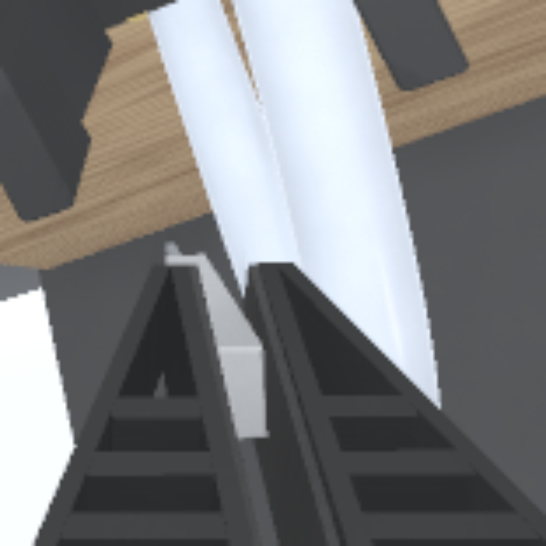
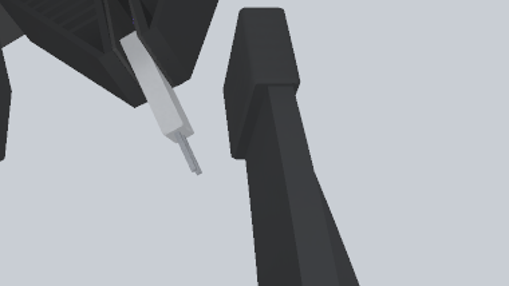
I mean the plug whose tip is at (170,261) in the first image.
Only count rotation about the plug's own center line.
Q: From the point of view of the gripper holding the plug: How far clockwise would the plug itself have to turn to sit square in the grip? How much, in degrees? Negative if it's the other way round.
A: 0
